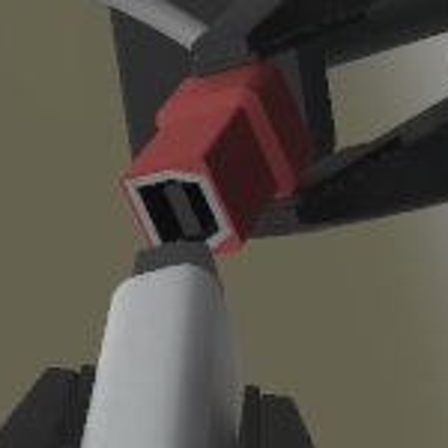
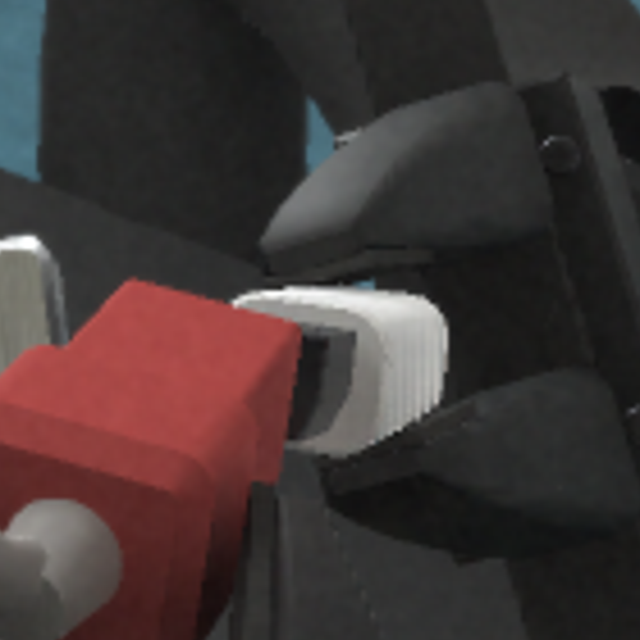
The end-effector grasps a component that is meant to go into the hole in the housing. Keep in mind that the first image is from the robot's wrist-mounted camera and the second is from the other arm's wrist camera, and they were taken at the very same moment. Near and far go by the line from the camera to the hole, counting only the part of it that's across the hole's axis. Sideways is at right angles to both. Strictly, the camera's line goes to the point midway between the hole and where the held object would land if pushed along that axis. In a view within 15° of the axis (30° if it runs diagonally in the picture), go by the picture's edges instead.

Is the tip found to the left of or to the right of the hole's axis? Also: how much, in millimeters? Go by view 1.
4.0 mm right

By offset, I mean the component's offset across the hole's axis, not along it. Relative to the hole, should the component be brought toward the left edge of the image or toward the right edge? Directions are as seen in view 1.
It should be brought toward the left edge.
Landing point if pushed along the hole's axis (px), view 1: [226, 211]
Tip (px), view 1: [182, 276]

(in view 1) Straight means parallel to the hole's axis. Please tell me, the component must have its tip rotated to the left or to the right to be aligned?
To the right.

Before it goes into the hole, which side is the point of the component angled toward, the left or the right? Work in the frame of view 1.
It's angled toward the left.

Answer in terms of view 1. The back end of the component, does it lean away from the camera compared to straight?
No

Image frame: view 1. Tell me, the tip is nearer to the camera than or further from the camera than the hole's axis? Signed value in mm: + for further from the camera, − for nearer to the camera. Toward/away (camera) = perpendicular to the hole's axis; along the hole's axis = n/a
-3.8

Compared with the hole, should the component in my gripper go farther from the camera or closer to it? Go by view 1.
It should go farther from the camera.
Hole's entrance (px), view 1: [180, 213]
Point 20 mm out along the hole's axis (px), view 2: [288, 269]
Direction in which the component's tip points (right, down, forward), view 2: [-0.21, -0.17, -0.96]
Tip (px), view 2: [264, 382]
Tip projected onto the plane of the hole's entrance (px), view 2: [204, 465]
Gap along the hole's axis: 13.2 mm
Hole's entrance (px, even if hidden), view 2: [200, 381]
